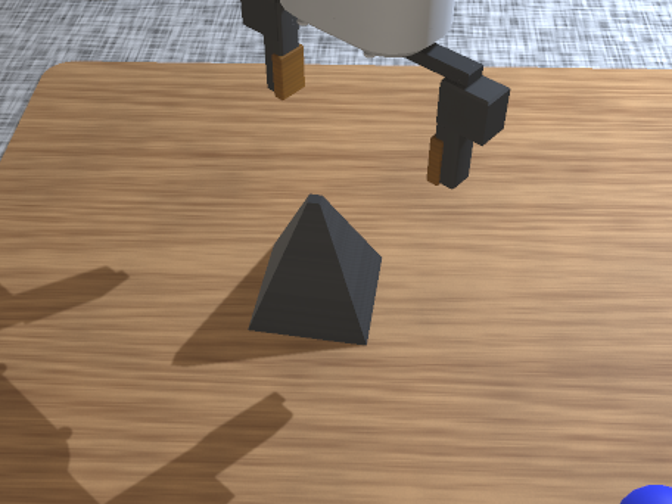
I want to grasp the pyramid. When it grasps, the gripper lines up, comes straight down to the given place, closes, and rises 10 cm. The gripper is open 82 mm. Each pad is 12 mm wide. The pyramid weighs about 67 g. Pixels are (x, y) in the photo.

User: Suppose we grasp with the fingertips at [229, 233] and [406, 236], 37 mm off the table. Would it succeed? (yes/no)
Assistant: yes
